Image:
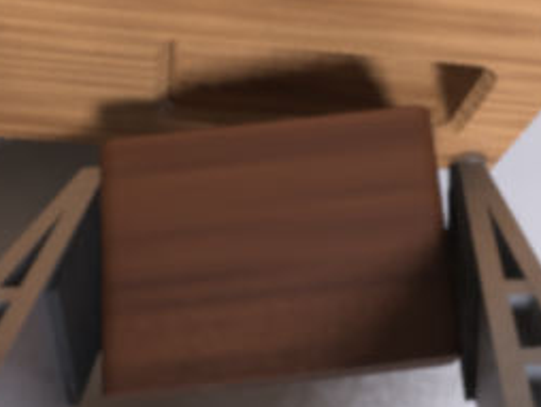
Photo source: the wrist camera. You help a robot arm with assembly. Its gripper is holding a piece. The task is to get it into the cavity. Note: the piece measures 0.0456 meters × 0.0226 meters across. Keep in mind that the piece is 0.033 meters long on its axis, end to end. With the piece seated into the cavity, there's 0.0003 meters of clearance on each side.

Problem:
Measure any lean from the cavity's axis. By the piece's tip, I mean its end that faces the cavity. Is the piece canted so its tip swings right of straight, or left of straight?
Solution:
Left
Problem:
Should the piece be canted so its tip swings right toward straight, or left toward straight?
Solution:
Right
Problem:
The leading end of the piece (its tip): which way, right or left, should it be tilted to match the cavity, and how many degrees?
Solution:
Right, 6°
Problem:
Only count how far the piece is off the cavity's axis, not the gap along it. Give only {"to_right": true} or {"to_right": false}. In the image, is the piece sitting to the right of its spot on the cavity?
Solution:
{"to_right": false}
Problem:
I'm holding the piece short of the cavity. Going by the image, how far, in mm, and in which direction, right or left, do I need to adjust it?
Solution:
7.2 mm, right
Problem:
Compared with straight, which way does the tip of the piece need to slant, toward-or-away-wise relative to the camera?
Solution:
Away from the camera
